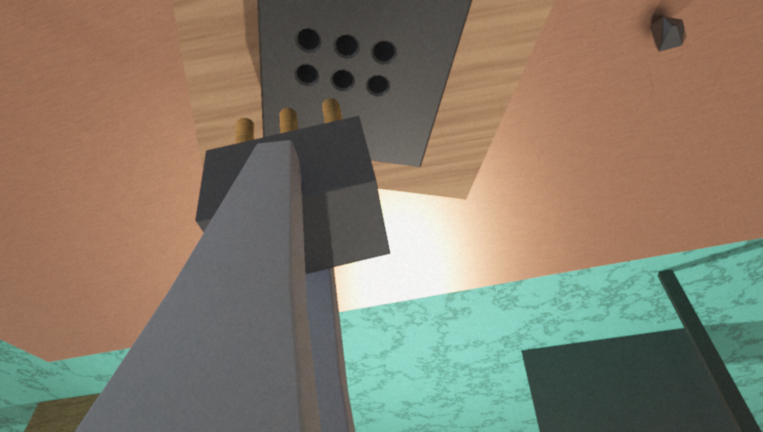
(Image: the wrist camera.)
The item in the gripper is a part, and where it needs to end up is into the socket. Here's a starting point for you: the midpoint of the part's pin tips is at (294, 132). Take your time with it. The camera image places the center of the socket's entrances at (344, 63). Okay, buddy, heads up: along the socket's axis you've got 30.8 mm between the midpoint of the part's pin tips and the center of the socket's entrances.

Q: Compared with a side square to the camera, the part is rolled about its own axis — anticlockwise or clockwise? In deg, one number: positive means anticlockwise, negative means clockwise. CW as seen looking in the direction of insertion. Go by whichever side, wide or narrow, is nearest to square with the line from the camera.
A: +12.4

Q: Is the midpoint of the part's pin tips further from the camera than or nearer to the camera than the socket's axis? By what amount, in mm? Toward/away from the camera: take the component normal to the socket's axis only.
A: Further, 7.5 mm

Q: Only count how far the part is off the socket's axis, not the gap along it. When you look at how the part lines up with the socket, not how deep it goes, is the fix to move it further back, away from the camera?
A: No

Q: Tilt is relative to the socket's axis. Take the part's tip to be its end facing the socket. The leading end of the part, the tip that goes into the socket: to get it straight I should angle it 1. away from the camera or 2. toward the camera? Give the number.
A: 2

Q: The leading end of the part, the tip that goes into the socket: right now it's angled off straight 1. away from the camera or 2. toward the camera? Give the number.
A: 1

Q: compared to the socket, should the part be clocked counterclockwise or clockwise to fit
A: clockwise

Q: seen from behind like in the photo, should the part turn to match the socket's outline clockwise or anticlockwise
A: clockwise

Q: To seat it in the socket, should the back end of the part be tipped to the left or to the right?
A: left

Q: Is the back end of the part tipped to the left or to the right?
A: right

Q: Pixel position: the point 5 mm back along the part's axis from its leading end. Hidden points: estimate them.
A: (295, 143)

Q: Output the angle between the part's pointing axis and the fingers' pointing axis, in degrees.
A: 10.7°

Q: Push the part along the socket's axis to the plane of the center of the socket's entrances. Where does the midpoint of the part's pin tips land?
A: (306, 76)
